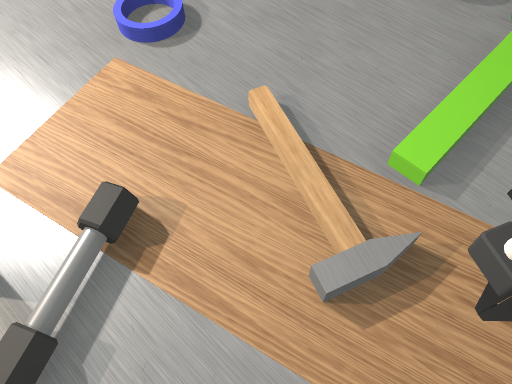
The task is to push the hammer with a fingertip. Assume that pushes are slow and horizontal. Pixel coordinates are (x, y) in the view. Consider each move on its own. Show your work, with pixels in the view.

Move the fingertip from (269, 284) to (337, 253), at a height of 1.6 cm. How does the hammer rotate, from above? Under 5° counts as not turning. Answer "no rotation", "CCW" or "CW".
Center of mass: (350, 251)
Looking along the push, its line passes 0.3 cm left of the center of mass.
That leaves almost no lever to turn it.
Answer: no rotation

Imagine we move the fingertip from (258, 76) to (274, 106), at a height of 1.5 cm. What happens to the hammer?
Center of mass: (350, 251)
Looking along the push, its line passes 0.2 cm left of the center of mass.
That leaves almost no lever to turn it.
Answer: It slides along with almost no turn.

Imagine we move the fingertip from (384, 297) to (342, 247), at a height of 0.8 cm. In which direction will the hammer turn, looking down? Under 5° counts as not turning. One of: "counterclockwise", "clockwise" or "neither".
Center of mass: (350, 251)
Looking along the push, its line passes 0.1 cm left of the center of mass.
That leaves almost no lever to turn it.
Answer: neither
